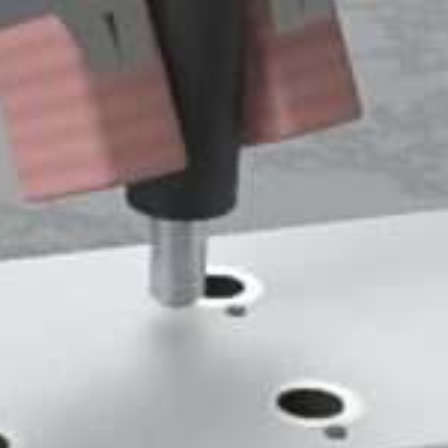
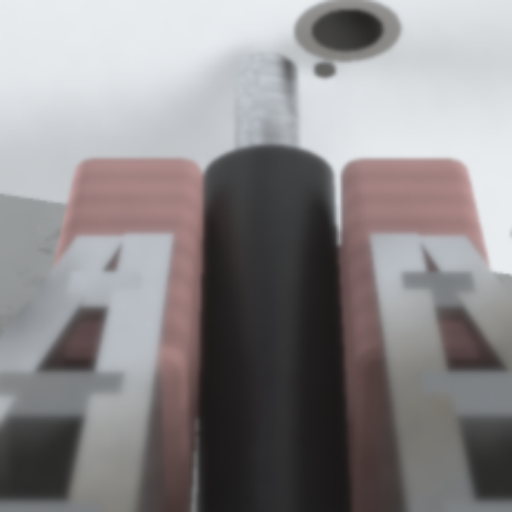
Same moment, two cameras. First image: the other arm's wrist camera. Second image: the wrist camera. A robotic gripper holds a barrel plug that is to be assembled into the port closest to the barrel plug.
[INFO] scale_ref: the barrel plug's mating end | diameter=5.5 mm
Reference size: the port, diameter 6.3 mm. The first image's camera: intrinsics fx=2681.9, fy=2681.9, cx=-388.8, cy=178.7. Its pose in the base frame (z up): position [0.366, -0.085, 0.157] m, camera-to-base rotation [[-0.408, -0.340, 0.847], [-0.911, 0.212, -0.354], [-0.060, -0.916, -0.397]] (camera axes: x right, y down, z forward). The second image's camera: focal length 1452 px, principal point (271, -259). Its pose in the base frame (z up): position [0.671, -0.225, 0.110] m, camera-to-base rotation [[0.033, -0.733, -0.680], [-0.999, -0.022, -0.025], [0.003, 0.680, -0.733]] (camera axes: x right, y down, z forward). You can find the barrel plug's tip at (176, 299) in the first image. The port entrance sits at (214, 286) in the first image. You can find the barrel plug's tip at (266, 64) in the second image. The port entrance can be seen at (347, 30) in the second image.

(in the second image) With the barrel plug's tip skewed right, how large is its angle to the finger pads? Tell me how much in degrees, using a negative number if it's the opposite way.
-1
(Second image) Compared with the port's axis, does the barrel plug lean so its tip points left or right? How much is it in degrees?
1° left
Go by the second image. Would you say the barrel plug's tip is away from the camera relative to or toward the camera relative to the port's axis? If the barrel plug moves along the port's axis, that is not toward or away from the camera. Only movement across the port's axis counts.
Away
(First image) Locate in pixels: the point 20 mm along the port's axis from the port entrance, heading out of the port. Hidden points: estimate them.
(220, 104)
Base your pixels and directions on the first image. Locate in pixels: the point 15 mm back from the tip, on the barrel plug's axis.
(182, 161)
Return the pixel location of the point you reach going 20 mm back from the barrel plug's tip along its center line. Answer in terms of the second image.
(270, 286)
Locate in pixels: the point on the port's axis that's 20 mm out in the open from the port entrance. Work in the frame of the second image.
(358, 247)
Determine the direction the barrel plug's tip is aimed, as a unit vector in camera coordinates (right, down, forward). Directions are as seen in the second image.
[-0.02, -0.69, 0.73]
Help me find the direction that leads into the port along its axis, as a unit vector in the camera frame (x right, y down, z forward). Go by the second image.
[0.00, -0.68, 0.73]
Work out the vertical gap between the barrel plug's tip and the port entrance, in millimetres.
1.6
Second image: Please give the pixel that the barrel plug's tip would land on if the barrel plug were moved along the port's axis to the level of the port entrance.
(266, 49)
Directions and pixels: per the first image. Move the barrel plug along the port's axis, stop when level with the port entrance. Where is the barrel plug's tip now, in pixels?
(175, 313)
